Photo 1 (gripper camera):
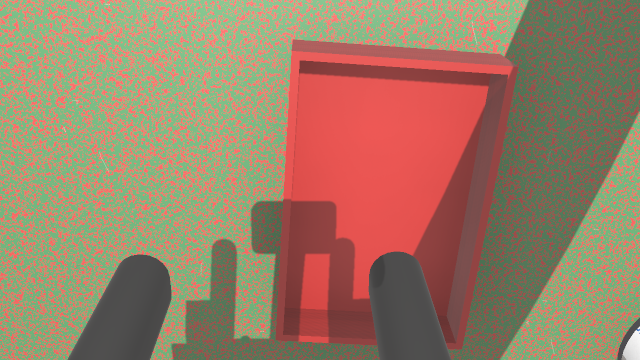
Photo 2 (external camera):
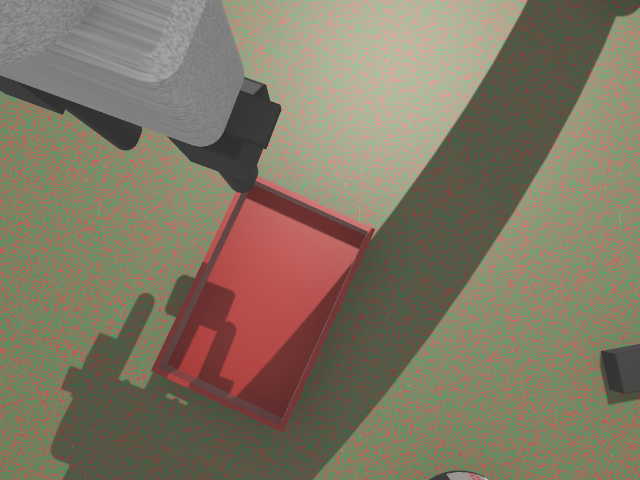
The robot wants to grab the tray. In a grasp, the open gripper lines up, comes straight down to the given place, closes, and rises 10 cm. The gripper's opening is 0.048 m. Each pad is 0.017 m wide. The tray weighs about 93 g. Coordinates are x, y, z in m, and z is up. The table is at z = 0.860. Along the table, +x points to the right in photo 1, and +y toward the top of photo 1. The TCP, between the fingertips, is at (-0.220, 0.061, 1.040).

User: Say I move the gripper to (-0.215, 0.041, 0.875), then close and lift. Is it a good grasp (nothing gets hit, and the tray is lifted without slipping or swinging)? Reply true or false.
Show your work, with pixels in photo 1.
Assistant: Open fingertips: (251, 137) and (347, 137)
Their height above the table: 0.015 m
Way in: clear.
The fingers overlap it by 0.014 m from their tips.
Width at the pads: 0.004 m
Once gripped, the pads press on it head-on.
Weight: about 93 g
Center of mass: (381, 199), 0.061 m horizontally from the middle of where it's gripped
The pads can hold that.
Answer: true

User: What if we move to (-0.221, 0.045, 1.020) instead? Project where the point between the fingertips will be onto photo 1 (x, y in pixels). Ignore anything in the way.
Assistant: (271, 290)

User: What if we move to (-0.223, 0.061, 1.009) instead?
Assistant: (267, 223)

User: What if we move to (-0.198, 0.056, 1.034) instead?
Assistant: (357, 283)

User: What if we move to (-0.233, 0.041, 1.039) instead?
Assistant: (222, 343)

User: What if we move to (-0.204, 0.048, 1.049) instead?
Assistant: (336, 346)

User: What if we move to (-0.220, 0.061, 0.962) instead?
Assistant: (282, 163)
